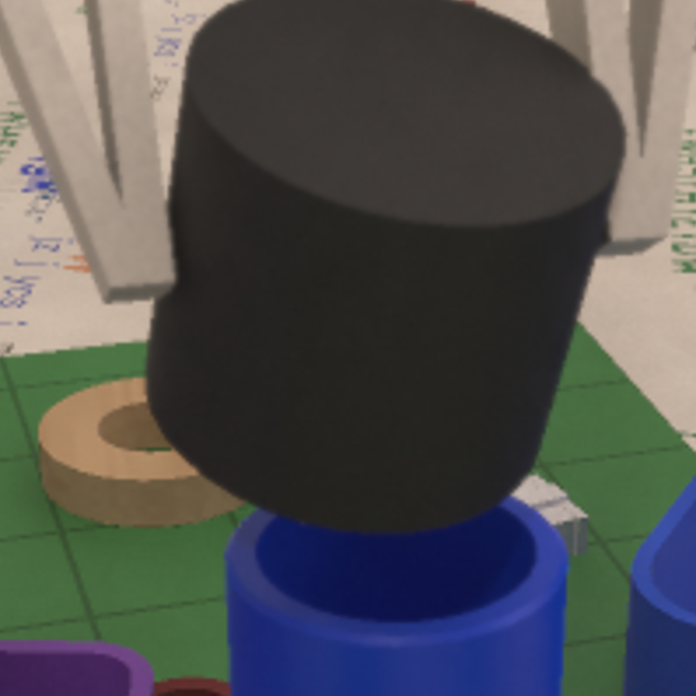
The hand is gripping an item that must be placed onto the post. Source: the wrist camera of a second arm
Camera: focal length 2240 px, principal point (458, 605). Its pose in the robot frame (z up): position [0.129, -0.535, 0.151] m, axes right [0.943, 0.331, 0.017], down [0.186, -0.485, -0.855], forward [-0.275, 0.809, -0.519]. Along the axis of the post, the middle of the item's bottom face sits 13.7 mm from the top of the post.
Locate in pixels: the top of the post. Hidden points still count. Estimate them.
(396, 548)
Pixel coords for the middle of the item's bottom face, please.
(345, 401)
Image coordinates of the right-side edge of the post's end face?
(560, 548)
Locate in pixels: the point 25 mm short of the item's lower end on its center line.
(398, 146)
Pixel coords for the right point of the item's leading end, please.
(540, 428)
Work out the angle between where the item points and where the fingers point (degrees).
47 degrees
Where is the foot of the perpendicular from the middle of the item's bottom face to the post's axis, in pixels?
(397, 406)
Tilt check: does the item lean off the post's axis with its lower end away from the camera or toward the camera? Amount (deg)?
away, 12 degrees
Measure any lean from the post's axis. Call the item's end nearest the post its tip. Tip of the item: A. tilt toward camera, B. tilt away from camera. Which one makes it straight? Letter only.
A
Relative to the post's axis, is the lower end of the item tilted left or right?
left
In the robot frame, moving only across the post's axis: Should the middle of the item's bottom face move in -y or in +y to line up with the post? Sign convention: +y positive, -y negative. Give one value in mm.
0.6
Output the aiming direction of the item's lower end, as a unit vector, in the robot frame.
[-0.24, 0.13, -0.96]
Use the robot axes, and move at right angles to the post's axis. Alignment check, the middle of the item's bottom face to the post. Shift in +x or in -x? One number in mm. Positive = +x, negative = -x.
4.4
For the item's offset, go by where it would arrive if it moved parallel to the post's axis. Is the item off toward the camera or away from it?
away
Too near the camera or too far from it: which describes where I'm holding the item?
Too far from it.
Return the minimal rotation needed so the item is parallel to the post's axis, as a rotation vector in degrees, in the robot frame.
[-7, -14, 0]
